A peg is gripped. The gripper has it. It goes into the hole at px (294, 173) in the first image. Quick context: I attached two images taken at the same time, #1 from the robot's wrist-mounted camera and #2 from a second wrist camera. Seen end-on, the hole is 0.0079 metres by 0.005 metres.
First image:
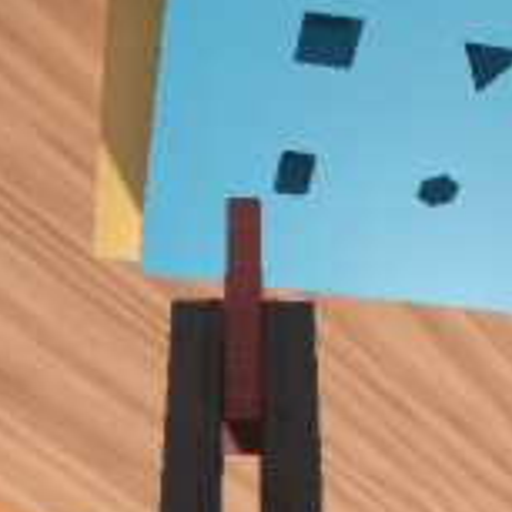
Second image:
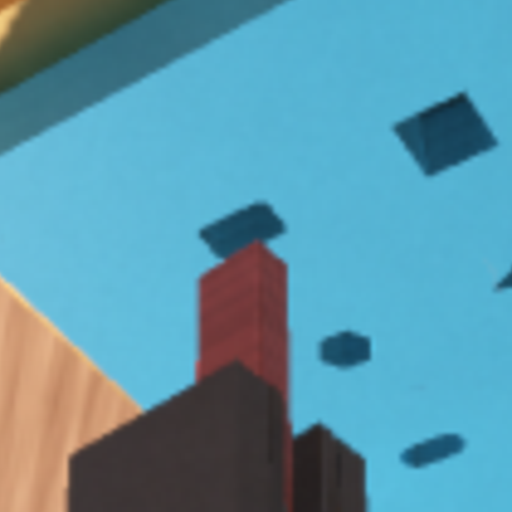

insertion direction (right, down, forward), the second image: [0.00, -0.81, 0.58]
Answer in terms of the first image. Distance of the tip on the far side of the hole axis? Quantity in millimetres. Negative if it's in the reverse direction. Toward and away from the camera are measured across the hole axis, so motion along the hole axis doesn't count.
-6.0
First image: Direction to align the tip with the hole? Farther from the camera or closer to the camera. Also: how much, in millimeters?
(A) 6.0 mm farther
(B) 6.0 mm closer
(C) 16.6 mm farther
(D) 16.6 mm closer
A
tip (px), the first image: (243, 218)
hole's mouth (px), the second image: (242, 231)
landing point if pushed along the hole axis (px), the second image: (240, 158)
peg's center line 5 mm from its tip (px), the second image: (242, 315)
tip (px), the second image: (242, 272)
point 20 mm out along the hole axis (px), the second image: (244, 389)
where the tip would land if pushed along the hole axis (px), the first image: (244, 140)
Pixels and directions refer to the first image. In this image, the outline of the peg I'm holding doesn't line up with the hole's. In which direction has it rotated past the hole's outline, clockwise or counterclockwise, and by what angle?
Counterclockwise, 8°.
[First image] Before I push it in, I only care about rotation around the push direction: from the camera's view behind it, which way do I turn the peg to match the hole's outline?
Clockwise
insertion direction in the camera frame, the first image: [0.00, -0.81, 0.58]
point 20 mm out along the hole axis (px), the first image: (298, 282)
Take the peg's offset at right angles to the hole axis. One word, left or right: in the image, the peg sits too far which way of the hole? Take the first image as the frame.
left
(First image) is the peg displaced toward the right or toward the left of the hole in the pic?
toward the left
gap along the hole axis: 14.5 mm
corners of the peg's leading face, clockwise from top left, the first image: (226, 197), (261, 197), (260, 238), (226, 238)
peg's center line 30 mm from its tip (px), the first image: (242, 416)
